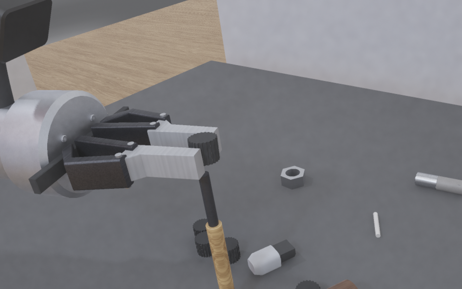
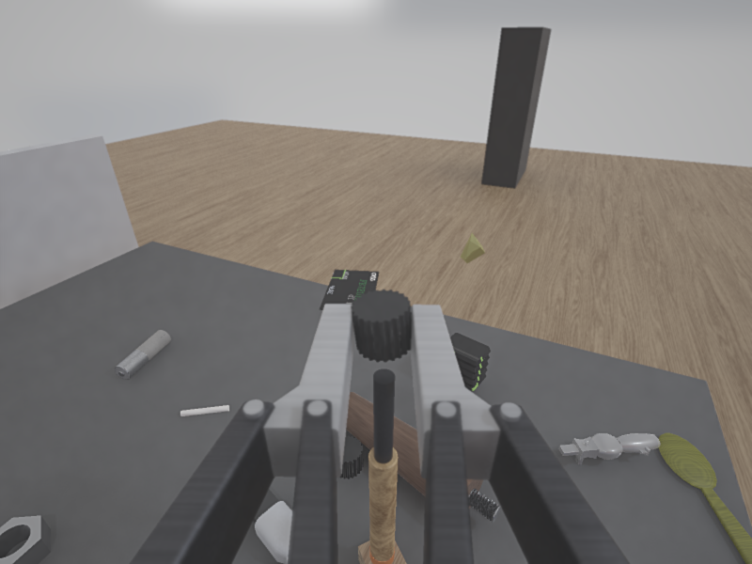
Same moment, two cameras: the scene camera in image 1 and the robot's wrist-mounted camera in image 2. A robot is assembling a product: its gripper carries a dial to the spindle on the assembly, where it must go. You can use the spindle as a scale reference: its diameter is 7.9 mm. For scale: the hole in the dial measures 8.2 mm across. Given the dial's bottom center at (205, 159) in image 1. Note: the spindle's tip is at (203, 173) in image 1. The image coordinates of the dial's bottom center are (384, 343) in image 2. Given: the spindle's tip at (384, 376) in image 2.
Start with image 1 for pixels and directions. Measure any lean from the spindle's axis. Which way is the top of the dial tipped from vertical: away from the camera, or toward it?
away
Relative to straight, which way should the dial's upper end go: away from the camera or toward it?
Its upper end should go toward the camera.
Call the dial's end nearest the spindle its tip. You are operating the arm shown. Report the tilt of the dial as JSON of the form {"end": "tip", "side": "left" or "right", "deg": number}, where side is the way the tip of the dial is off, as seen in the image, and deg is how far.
{"end": "tip", "side": "left", "deg": 2.9}
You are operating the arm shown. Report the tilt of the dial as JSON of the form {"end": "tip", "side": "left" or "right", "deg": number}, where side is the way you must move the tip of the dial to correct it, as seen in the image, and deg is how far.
{"end": "tip", "side": "right", "deg": 2.9}
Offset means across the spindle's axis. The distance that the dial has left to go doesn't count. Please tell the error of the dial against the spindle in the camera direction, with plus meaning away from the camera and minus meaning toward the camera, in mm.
-2.0 mm
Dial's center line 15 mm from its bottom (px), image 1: (202, 139)
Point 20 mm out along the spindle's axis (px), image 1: (198, 148)
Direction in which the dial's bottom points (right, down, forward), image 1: [0.11, 0.92, 0.39]
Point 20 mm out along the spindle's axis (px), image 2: (384, 331)
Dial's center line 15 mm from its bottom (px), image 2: (380, 308)
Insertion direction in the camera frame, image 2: [0.00, 0.86, 0.51]
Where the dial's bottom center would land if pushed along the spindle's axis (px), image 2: (384, 368)
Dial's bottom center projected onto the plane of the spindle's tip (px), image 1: (208, 174)
